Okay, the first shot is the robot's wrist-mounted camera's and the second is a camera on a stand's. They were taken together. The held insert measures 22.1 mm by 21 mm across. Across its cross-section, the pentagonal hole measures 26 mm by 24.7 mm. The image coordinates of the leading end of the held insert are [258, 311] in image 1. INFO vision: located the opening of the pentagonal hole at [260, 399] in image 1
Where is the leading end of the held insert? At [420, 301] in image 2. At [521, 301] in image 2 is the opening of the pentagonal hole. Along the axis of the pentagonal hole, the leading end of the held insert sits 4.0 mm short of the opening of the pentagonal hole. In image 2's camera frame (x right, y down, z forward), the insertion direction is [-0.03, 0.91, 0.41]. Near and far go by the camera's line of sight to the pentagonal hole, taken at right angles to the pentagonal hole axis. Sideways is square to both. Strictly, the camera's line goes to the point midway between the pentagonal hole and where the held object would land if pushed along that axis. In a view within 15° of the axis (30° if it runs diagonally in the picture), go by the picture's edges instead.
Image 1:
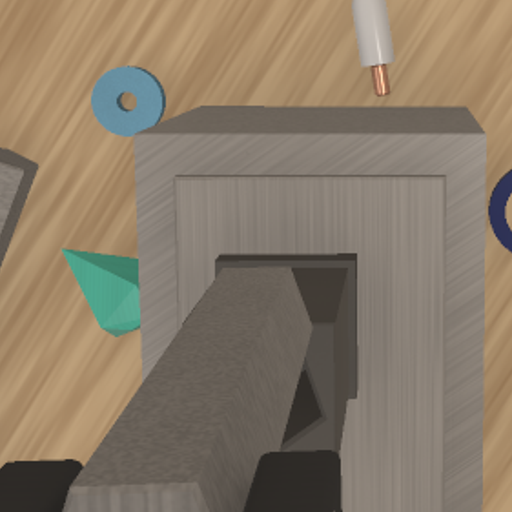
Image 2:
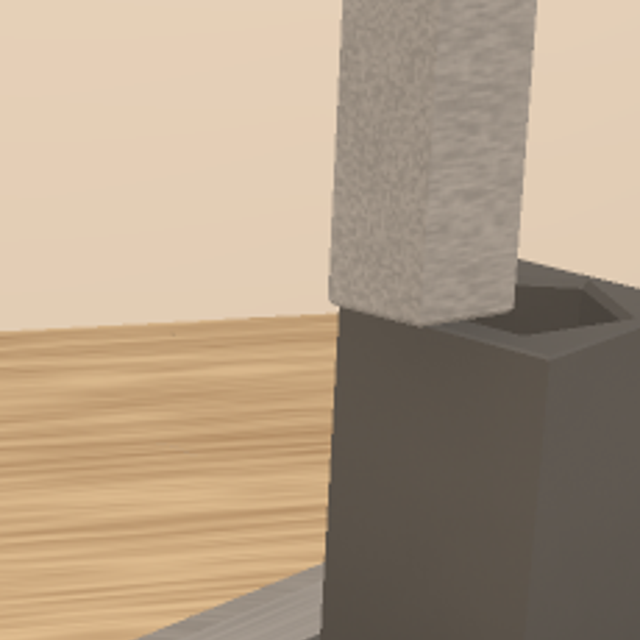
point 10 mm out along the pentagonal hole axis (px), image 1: [253, 418]
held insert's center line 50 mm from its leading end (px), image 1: [214, 404]
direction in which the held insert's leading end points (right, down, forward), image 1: [-0.06, -0.13, 0.99]
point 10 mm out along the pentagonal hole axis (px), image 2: [528, 224]
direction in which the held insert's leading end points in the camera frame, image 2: [-0.02, 0.91, 0.40]
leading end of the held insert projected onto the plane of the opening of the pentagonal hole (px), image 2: [418, 333]
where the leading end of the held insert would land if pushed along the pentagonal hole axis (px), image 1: [261, 305]
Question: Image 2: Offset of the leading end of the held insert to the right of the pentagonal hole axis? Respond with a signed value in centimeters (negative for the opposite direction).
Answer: -1.24
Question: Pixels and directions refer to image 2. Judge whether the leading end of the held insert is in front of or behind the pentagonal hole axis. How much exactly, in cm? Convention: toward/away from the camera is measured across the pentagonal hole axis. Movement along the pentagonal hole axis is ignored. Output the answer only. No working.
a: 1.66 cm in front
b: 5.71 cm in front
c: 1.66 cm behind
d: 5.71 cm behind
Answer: a
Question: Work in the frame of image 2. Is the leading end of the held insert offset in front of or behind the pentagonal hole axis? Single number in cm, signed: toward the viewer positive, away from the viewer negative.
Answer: 1.66
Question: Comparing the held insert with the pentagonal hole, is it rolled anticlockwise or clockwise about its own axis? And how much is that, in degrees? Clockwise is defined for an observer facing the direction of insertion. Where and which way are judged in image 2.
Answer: anticlockwise, 1.0°
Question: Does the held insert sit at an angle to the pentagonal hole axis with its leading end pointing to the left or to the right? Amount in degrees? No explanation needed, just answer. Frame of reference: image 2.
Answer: right, 0.4°
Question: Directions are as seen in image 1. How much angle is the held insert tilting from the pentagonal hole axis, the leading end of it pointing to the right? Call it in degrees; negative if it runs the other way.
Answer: -0.4
